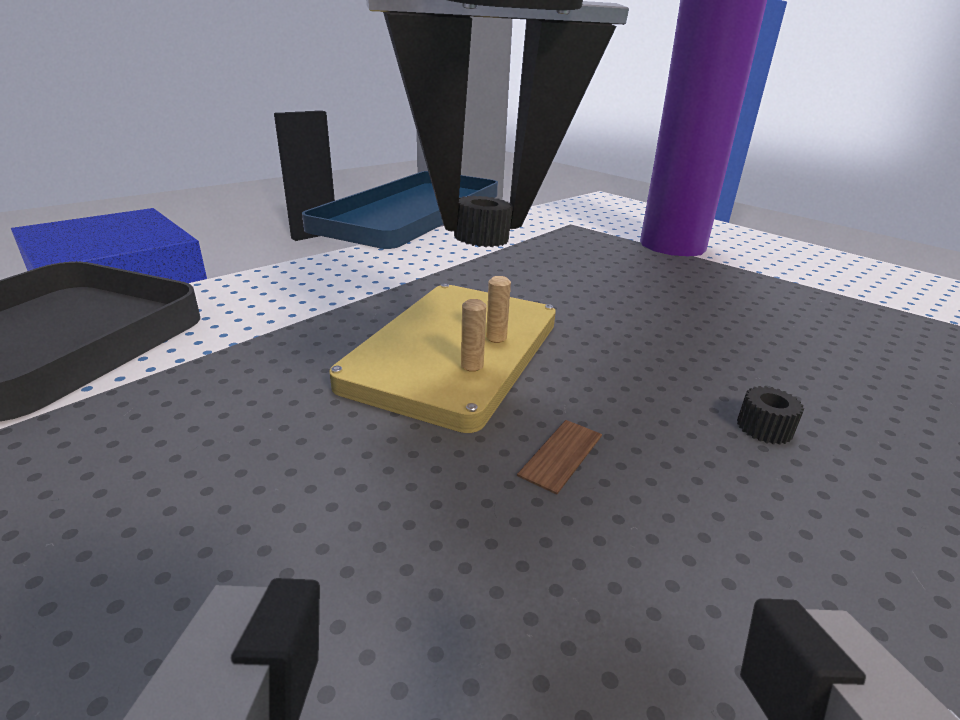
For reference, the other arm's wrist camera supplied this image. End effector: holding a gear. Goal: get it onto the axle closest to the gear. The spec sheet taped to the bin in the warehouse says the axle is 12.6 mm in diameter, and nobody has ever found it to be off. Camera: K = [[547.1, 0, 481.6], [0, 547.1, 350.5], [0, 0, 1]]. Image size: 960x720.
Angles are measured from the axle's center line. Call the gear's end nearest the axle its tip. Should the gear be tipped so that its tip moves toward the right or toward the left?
Its tip should move toward the right.

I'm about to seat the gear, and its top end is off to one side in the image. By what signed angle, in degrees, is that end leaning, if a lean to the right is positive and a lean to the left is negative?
3°

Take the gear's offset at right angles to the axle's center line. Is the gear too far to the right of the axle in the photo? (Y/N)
Y

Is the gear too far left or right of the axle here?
right
